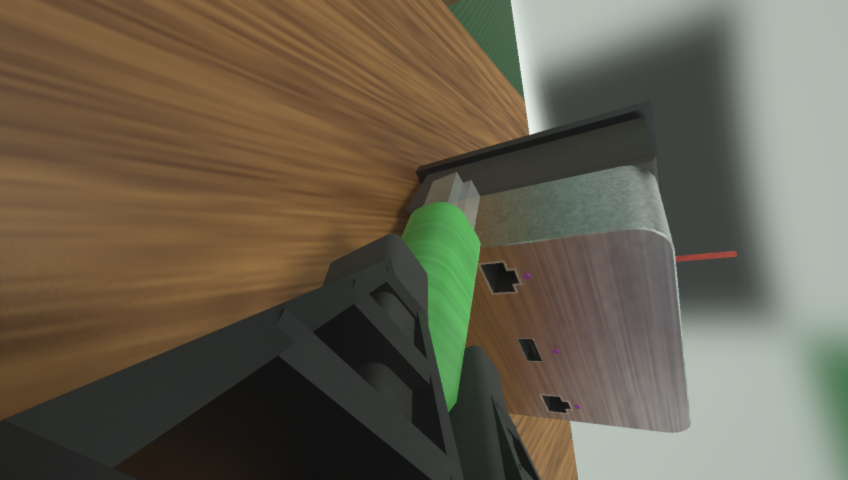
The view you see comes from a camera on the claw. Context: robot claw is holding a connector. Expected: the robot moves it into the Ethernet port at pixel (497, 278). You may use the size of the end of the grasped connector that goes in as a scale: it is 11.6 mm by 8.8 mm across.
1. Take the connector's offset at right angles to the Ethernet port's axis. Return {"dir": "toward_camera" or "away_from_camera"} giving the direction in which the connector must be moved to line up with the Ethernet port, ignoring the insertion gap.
{"dir": "away_from_camera"}

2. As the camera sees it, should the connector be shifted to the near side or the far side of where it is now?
the far side

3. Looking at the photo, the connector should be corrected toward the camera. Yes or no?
No

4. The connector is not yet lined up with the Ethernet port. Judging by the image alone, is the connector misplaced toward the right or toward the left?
Toward the left

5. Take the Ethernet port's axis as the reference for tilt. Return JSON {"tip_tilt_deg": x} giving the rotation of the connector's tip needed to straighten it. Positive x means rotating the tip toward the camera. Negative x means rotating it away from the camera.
{"tip_tilt_deg": 2}

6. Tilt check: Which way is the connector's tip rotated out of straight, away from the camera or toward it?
The tip is rotated 2° away from the camera.

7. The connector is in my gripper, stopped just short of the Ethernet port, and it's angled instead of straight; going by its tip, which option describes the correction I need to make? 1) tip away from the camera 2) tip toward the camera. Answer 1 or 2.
2

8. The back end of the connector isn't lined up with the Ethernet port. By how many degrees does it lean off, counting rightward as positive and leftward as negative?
+6°

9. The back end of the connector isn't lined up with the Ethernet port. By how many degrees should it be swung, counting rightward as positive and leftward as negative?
-6°

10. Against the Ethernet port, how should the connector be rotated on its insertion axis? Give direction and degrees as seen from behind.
Clockwise 5°
